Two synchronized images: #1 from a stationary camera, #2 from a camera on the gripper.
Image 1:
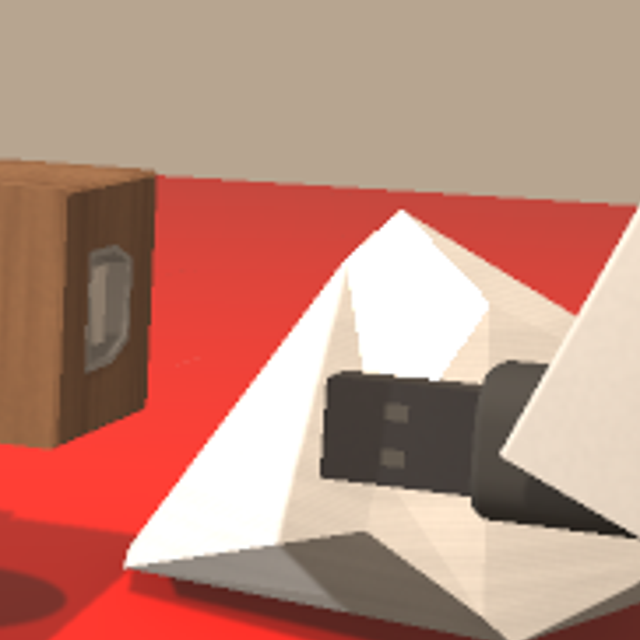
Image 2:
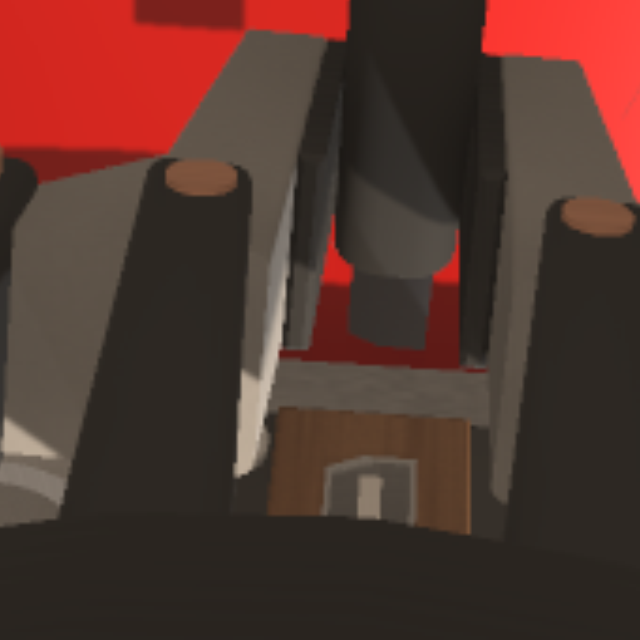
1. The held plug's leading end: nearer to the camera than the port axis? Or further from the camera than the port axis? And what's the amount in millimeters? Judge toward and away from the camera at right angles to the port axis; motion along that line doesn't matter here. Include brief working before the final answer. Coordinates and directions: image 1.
Image 1: tip at (336, 420), port at (109, 305)
Image 2: tip at (388, 313), port at (369, 501)
Let g be the gap along the axis, d the offset away from image 1's camera, and s the offset downward in image 1
s ≈ 7.2 mm
In image 1 it looks 18.5 mm out along the axis: 0.93 g + 0.37 d - 0.01 s = 18.5
In image 2 it looks 0.1 mm across the axis (right is positive): -0.99 d + 0.14 s = 0.1
Solving: g = 19.6 mm, d = 0.9 mm
=> 0.9 mm further
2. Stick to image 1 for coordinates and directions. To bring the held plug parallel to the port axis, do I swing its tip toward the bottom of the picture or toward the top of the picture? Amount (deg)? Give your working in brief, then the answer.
Tip at (336, 420)
10 mm back along its center line: (463, 435)
If it were straight, that would be at (463, 435)
The difference has a component of 0.0 px toward the top of the picture
At about 13.06 px/mm, that's 0.0 / 13.06 = 0.0 mm
Its back end leans asin(0.0 / 10) = 0° that way
=> 0 degrees
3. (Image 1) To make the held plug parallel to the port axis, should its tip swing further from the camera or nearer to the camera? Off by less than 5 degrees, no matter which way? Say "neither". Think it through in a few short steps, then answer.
If it were straight, the held plug would be seen about 74° from end-on
It's seen about 74° from end-on
Its back end leans 74 - 74 = 0°
=> neither
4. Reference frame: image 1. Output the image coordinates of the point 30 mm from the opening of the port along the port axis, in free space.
(477, 341)
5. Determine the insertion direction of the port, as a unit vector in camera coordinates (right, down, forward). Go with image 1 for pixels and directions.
[-0.90, -0.11, 0.43]
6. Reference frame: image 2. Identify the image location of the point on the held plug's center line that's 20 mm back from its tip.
(402, 167)
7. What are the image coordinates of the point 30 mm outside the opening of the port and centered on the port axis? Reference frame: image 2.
(388, 304)
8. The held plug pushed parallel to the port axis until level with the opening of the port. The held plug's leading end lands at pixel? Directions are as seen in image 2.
(376, 436)
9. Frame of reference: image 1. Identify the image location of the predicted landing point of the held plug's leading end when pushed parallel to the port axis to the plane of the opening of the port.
(103, 394)
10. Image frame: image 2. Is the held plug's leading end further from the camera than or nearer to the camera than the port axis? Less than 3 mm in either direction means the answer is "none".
Further
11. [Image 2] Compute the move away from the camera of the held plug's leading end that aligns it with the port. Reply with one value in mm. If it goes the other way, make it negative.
-7.3
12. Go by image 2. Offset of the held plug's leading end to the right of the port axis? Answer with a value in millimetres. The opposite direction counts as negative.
+0.1
